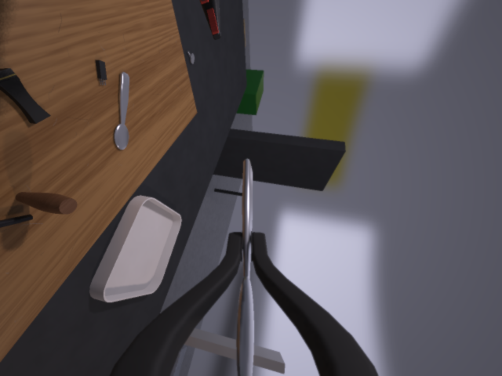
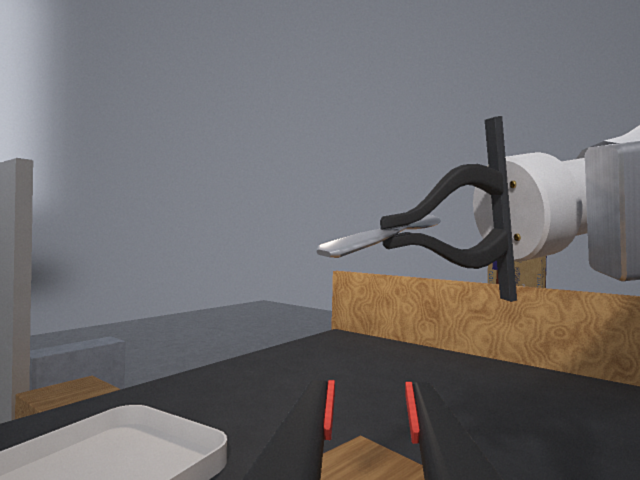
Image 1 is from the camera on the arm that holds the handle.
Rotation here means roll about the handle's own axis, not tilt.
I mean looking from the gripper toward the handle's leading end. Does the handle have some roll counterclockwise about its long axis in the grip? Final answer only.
Yes
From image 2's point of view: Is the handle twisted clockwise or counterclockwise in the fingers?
Clockwise
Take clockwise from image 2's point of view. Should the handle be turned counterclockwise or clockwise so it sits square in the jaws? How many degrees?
10° counterclockwise
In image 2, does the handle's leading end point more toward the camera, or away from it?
Toward
